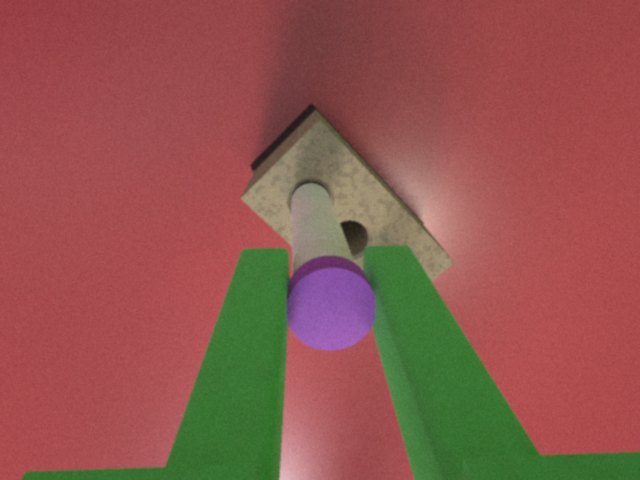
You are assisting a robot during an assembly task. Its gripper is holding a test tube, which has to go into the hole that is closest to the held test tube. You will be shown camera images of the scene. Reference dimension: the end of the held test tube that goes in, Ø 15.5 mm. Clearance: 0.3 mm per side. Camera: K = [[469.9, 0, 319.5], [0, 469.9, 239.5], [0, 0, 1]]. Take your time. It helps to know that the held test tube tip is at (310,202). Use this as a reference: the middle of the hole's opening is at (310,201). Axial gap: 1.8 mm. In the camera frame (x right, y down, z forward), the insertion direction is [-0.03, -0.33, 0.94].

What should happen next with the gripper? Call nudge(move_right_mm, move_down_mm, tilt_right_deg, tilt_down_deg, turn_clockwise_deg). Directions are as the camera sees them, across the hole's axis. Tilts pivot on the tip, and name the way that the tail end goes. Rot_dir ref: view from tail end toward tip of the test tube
nudge(0.1, 0.1, -2, 1, 0)
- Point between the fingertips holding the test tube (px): (326,273)
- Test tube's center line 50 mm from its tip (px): (318,240)
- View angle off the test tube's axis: 13°
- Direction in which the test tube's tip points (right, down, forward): [-0.06, -0.31, 0.95]
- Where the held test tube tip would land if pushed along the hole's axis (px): (310,201)
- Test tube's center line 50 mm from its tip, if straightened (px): (313,244)
